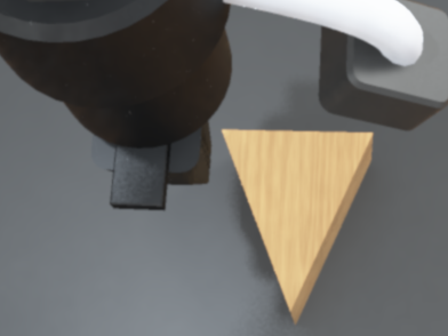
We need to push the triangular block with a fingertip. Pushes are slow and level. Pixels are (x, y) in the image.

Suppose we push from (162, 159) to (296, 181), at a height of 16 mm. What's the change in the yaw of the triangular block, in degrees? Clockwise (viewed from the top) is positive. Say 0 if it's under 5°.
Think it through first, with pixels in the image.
In the image, it goes mostly right.
The center of mass is at (297, 201).
The push's line passes above the center of mass.
Pushing right, above the center of mass, turns it clockwise.
Answer: 28
